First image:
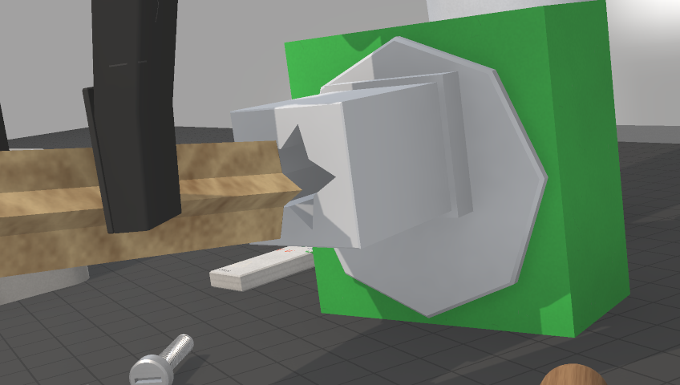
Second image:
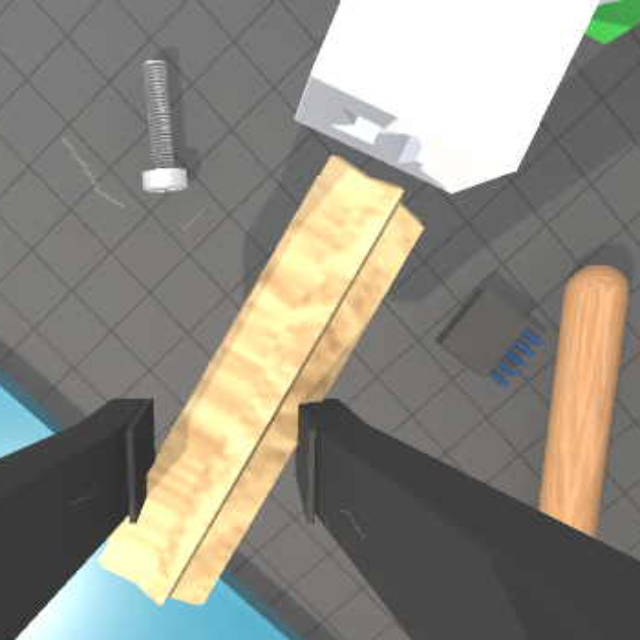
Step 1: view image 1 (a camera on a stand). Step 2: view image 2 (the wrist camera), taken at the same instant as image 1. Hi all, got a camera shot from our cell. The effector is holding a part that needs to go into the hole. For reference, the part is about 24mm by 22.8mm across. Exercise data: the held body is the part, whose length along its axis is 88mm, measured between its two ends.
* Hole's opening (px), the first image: (291, 177)
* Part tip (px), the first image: (270, 189)
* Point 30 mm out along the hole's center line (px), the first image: (207, 202)
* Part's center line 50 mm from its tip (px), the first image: (88, 205)
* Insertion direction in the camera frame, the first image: [0.61, -0.20, 0.77]
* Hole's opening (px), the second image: (391, 143)
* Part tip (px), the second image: (371, 189)
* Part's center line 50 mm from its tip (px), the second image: (241, 413)
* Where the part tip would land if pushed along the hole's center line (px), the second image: (391, 145)
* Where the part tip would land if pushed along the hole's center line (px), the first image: (293, 182)

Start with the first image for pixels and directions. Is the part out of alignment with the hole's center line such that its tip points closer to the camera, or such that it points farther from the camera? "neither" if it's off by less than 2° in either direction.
Closer

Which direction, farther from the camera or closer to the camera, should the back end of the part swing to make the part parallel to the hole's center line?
Closer

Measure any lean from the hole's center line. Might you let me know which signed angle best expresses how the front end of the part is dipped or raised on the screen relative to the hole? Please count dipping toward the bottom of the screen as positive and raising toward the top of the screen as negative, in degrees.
+8.8°

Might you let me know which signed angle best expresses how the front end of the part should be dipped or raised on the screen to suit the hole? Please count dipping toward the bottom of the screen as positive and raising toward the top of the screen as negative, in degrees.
-8.8°
